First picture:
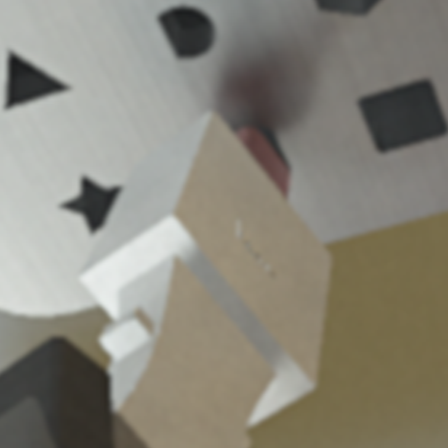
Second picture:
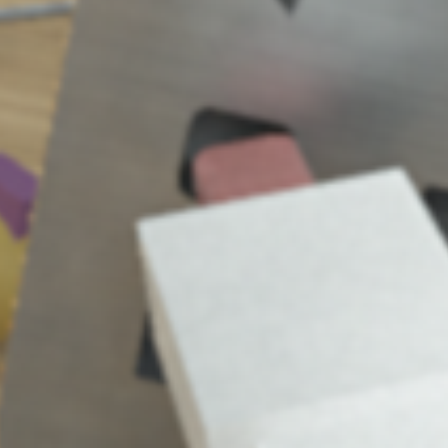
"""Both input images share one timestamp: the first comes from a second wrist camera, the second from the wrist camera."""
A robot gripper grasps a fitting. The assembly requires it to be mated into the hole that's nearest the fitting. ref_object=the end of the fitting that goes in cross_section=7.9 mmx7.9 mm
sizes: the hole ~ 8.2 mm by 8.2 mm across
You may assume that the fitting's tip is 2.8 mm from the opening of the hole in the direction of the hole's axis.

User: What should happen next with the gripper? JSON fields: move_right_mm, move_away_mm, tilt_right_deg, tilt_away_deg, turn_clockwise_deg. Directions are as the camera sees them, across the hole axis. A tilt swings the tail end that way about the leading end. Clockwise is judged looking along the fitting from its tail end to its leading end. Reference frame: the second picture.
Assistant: {"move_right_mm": -1.3, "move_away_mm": -0.3, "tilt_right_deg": -18, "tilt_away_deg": 0, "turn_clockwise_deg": 18}

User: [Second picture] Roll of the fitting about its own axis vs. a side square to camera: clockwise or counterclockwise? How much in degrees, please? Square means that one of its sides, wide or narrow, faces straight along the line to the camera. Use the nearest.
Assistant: Clockwise, 14.6 deg
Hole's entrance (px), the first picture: (247, 162)
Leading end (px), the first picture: (245, 169)
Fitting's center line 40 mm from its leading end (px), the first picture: (186, 369)
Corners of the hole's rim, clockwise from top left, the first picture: (197, 144), (269, 123), (296, 179), (225, 199)
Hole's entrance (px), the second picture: (235, 161)
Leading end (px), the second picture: (248, 184)
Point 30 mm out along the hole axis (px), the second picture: (191, 369)
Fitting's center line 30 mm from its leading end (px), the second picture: (349, 415)
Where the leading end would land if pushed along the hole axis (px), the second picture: (251, 168)
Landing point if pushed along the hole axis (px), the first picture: (245, 152)

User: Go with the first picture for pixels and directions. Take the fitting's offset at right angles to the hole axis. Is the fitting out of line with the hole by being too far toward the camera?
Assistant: Yes
